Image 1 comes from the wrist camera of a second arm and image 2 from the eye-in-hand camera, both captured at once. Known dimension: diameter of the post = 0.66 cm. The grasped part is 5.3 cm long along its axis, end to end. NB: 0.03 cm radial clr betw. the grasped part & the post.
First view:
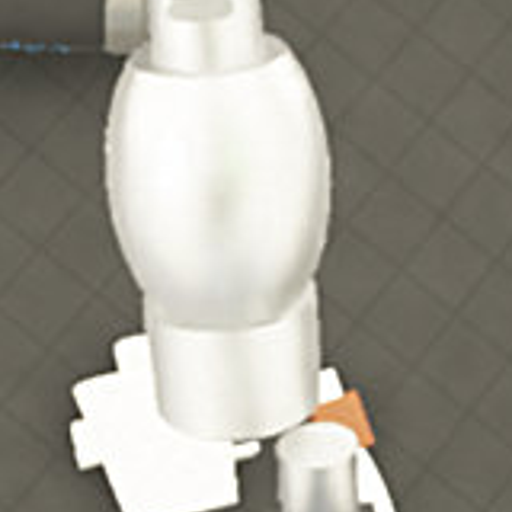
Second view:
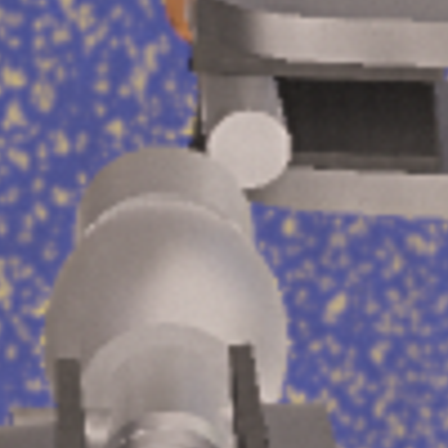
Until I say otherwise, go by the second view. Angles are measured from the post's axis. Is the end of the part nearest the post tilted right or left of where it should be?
right
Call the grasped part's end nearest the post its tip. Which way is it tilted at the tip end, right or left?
right
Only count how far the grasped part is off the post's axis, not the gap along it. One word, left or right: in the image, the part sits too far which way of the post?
left
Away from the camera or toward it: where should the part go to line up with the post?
Toward it
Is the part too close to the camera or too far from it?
Too far
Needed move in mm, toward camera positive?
5.3 mm
